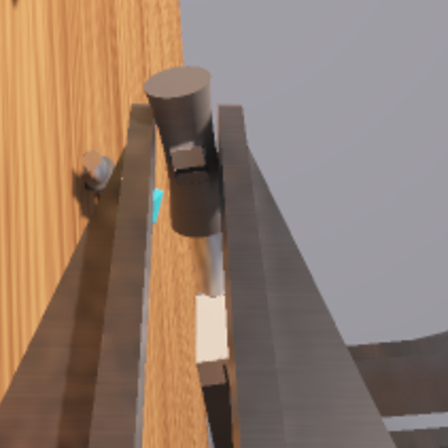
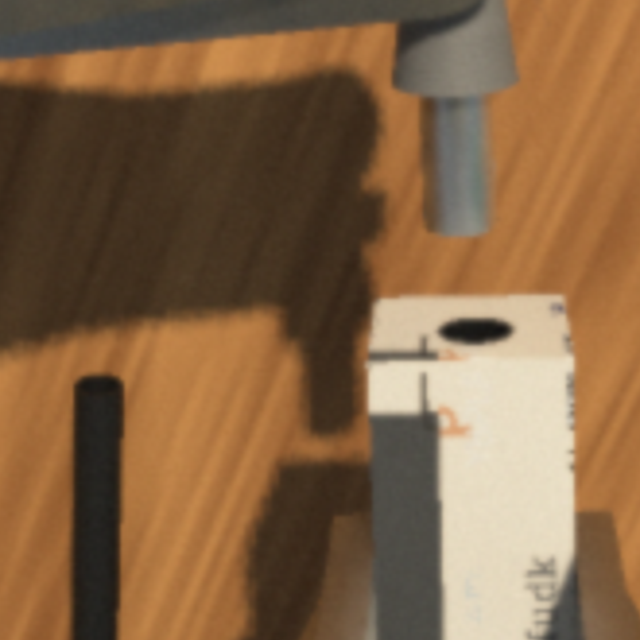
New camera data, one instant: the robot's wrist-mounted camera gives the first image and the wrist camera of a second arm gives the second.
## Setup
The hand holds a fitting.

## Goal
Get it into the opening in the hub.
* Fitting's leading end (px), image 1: (215, 284)
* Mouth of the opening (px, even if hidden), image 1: (246, 318)
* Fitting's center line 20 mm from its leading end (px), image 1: (197, 187)
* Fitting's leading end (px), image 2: (460, 226)
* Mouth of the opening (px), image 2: (475, 330)
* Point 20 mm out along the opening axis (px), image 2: (472, 121)
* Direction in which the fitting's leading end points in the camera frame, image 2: [0.04, 0.96, 0.27]
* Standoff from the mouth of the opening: 8.9 mm
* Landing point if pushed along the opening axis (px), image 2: (462, 315)
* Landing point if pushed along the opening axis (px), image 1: (224, 326)
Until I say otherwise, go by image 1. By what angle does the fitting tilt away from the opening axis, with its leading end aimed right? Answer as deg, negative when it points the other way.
-1
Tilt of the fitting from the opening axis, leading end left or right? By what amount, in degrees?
Left, 1°
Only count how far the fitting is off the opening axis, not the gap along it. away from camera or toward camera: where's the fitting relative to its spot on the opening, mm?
toward camera, 0.8 mm
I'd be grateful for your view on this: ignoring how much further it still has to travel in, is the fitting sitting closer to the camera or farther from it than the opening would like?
closer
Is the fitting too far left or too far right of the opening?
left
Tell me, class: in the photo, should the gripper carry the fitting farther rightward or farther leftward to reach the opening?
It should carry it farther rightward.
